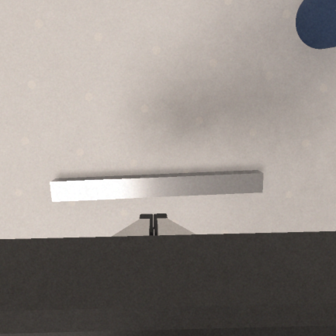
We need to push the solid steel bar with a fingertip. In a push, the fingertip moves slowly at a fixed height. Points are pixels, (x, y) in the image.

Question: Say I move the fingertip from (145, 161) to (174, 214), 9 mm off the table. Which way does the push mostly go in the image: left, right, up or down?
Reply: down

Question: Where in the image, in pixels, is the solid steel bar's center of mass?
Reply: (156, 185)

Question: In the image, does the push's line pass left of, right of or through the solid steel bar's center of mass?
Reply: Through it

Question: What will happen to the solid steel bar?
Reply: It slides along with almost no turn.
